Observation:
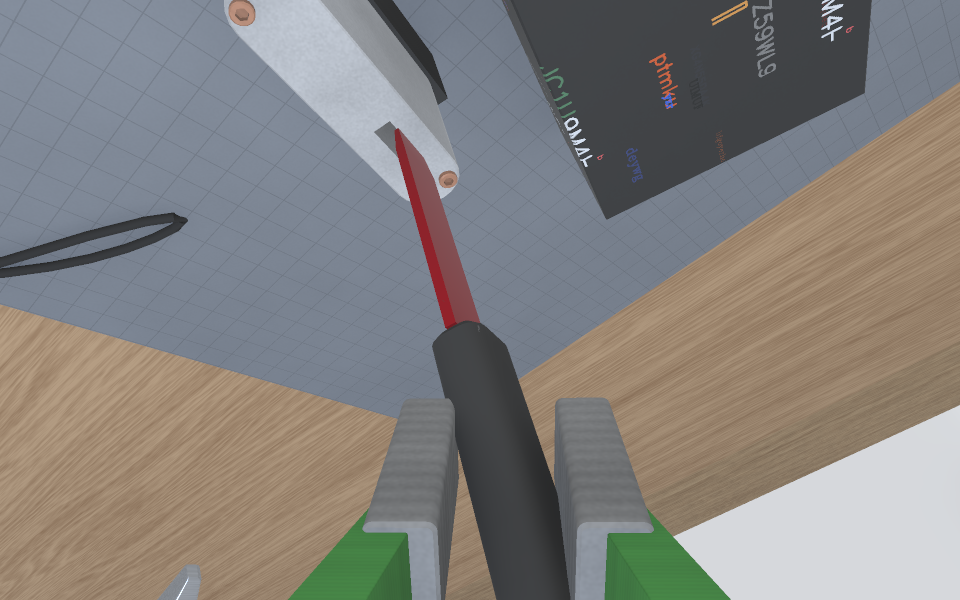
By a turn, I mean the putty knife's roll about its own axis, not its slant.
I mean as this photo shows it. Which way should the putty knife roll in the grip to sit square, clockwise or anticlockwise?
Clockwise
